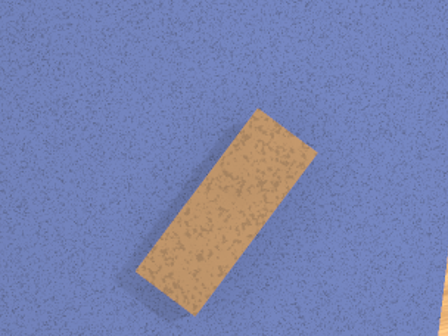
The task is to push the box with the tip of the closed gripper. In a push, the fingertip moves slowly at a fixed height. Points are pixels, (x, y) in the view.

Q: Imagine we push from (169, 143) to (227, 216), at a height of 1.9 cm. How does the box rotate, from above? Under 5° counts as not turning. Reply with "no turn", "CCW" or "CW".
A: no turn
